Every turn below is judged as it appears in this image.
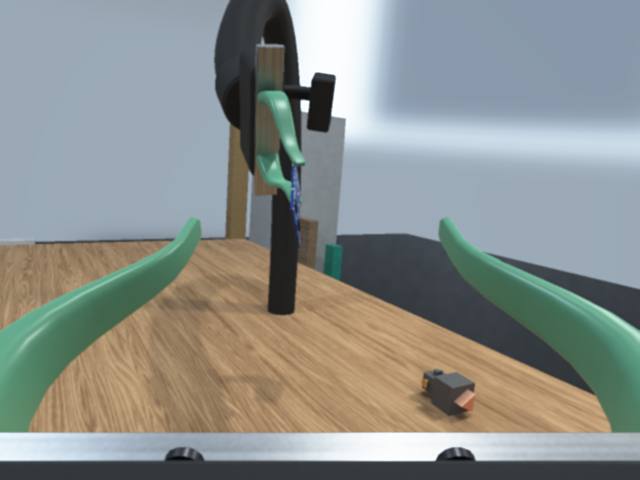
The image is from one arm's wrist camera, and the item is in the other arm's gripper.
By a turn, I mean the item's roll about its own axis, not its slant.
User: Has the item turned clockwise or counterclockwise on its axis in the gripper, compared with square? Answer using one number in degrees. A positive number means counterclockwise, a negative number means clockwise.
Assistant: 12
